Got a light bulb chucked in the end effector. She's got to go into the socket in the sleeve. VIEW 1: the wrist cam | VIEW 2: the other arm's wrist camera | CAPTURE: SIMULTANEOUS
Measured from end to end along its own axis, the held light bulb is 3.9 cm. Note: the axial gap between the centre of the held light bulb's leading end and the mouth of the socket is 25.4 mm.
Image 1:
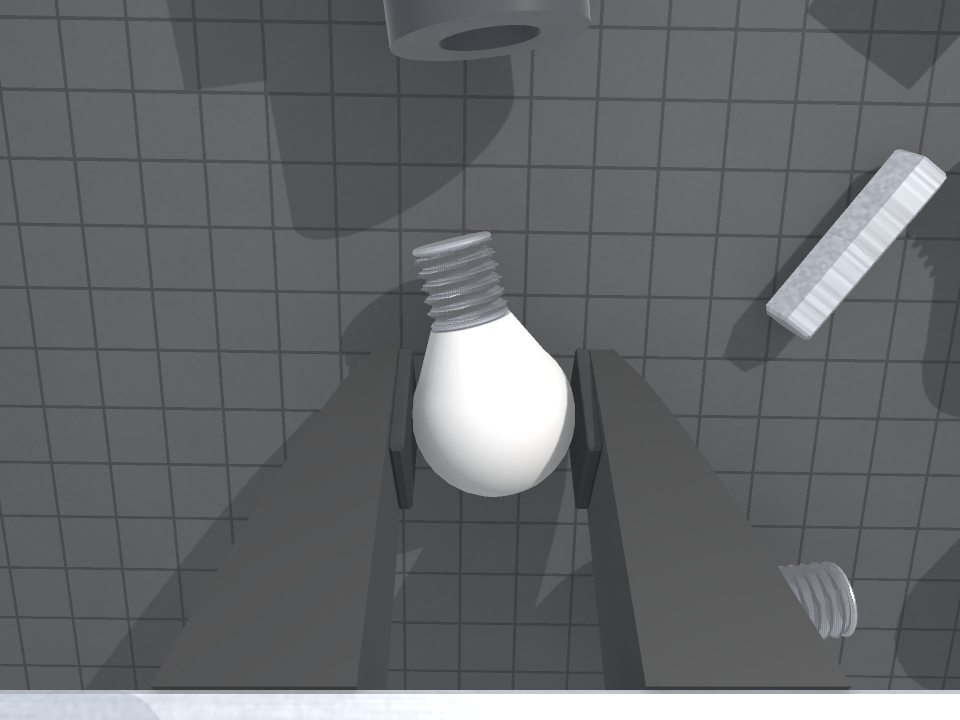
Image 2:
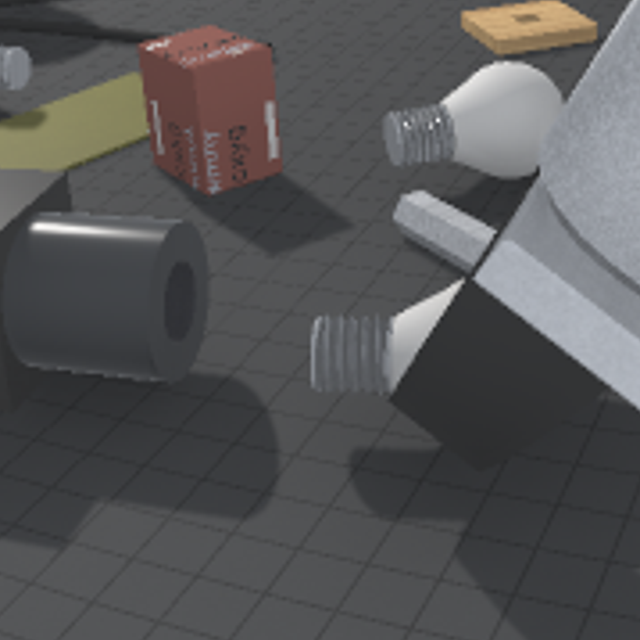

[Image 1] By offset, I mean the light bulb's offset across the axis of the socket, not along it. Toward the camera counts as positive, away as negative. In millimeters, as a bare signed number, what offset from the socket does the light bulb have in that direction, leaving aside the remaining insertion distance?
-2.4

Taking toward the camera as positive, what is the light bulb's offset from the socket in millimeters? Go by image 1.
-2.4 mm

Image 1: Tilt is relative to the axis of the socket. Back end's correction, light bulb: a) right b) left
b
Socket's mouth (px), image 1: [489, 38]
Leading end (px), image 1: [450, 240]
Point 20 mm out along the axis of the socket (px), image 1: [506, 194]
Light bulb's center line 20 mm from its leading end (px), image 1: [483, 372]
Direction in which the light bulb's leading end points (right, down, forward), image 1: [-0.23, -0.95, -0.23]
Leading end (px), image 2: [317, 353]
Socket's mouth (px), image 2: [180, 301]
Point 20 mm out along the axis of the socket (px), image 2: [298, 310]
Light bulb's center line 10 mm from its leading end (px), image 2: [382, 355]
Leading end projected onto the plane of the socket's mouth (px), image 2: [162, 339]
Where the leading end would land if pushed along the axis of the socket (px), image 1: [426, 50]
